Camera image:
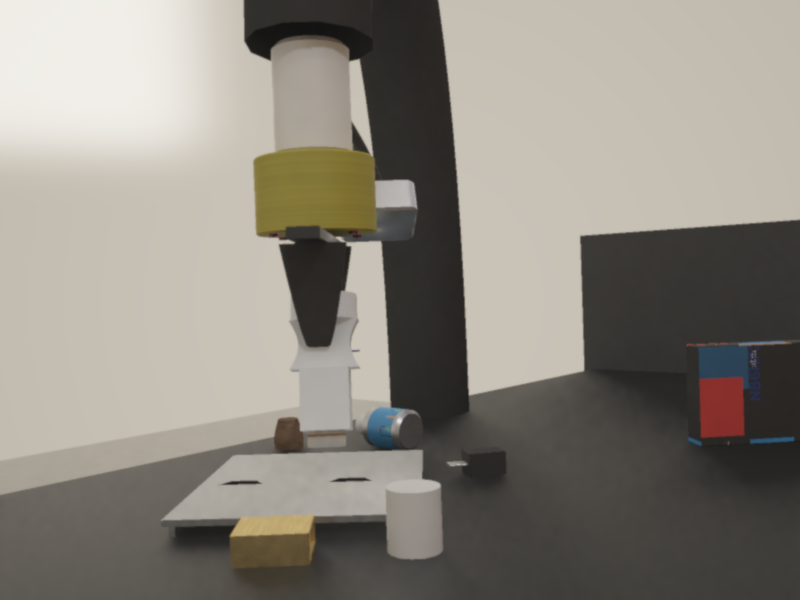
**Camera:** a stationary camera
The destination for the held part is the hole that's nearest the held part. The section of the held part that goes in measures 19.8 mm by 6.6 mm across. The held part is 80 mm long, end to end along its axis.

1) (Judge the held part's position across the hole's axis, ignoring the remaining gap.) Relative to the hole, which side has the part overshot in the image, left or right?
Left

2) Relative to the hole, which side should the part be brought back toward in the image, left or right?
Right

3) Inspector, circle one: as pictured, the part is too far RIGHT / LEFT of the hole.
Left

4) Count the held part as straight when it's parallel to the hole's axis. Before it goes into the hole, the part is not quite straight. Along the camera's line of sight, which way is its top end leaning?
Away from the camera

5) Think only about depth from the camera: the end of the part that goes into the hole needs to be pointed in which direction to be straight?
Away from the camera
